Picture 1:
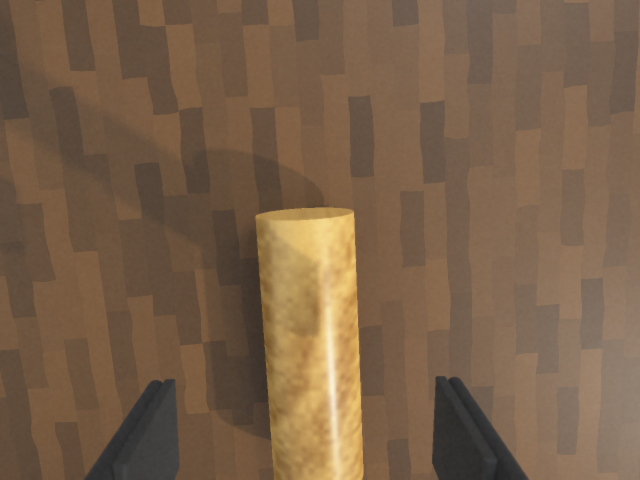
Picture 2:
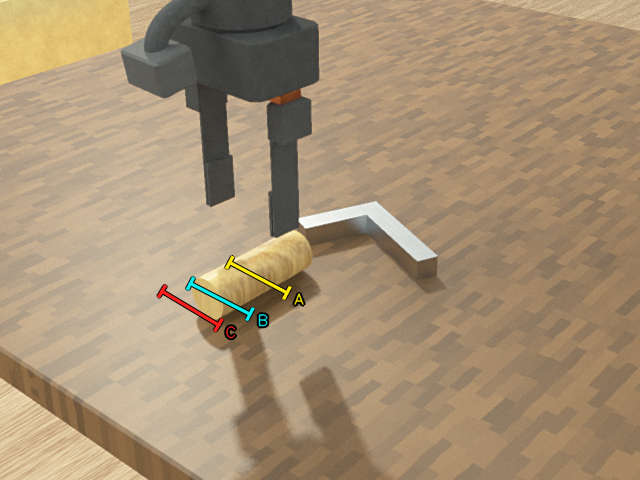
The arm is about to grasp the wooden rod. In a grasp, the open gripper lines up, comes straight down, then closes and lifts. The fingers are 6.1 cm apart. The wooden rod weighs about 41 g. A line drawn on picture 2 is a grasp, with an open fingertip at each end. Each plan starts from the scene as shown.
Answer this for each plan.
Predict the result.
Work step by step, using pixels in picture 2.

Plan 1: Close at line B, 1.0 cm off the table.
Open fingertips: (190, 283) and (249, 314)
Way in: clear.
The fingers overlap it by 2.1 cm from their tips.
Width at the pads: 3.0 cm
Once gripped, the pads press on it head-on.
Weight: about 41 g
Center of mass: (254, 273), 3.4 cm horizontally from the middle of where it's gripped
The pads can hold that.
Answer: It's held firmly, and lifts cleanly.

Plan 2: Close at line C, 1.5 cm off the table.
Open fingertips: (162, 291) and (218, 325)
Way in: clear.
Between the pads: nothing. They close 0.3 cm to the side of it.
Answer: The fingers miss it, and close on air.
